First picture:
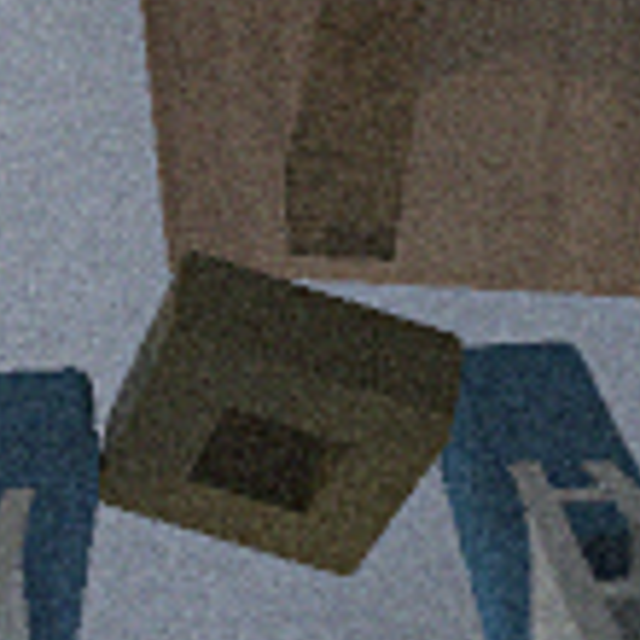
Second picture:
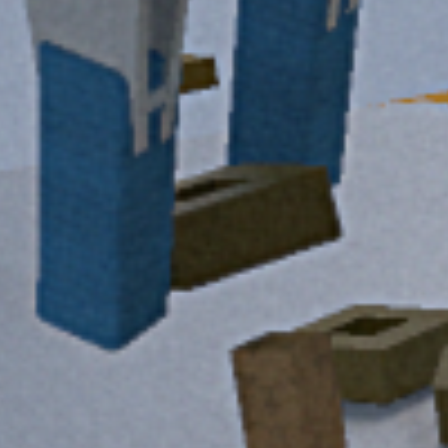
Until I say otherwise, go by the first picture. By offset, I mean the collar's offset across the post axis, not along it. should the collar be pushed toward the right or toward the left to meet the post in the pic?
toward the right
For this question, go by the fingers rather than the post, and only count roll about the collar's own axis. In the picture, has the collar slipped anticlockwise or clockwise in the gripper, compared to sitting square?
clockwise
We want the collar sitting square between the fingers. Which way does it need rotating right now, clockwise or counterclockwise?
It needs rotating counterclockwise, by 22°.
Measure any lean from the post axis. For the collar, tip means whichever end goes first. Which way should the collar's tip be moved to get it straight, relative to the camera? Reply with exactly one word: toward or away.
away
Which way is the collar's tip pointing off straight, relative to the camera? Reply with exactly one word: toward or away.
toward
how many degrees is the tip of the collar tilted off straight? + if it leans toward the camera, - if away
+5°
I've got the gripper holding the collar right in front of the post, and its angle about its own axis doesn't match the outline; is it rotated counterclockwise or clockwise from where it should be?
It's rotated 23° clockwise from where it should be.
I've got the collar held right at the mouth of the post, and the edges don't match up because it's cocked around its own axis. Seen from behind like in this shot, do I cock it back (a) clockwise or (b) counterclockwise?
b
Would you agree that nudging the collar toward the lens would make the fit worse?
No
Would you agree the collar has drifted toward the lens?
No
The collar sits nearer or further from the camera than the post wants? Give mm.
Further, 9 mm.
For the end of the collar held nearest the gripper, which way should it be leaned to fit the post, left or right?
left
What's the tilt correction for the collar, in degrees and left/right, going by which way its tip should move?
3° right
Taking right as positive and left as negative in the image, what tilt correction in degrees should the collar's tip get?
3°
